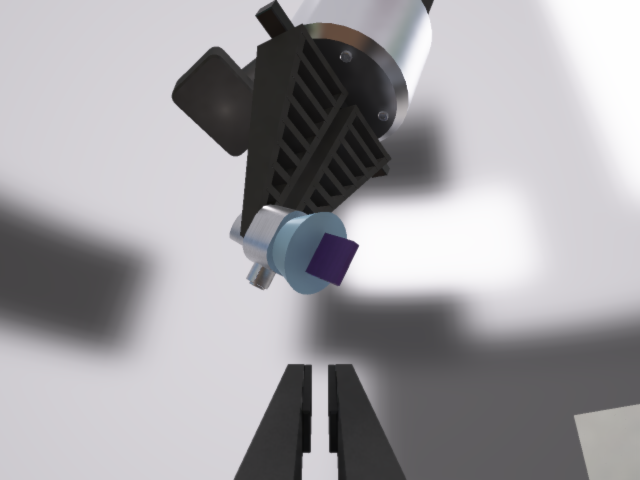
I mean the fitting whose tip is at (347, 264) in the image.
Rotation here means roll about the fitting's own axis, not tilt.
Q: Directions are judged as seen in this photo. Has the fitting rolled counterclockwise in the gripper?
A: yes
